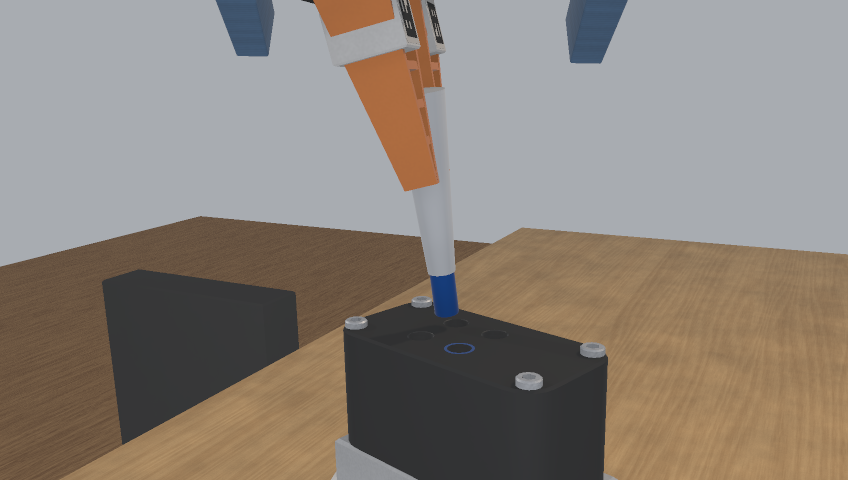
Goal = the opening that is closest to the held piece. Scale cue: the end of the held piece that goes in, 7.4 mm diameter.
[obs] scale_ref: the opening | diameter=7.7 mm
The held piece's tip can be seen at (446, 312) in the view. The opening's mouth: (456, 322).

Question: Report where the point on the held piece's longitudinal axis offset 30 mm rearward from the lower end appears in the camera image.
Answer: (434, 218)
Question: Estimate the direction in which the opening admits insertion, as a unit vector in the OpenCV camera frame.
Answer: [0.02, 0.97, 0.24]
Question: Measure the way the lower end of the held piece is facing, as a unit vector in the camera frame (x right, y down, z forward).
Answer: [0.12, 0.94, 0.31]
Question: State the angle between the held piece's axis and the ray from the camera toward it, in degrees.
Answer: 67.1°
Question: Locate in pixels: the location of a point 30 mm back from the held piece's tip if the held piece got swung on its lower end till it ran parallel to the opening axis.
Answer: (445, 215)
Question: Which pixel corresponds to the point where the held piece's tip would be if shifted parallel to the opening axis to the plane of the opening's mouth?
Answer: (447, 326)
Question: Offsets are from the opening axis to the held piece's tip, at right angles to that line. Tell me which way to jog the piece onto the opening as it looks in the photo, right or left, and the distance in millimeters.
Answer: Right, 2.8 millimeters
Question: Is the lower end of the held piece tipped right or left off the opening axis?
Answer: right
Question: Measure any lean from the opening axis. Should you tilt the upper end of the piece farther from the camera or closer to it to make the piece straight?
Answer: farther
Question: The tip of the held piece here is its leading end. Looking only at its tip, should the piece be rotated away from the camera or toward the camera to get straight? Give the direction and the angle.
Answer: Toward the camera, 4.7°
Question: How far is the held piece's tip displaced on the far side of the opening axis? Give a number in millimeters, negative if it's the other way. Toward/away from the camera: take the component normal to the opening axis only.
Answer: -3.1
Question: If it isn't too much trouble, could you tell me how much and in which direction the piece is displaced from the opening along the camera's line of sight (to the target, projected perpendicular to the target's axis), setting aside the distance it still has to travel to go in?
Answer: 3.1 mm toward the camera
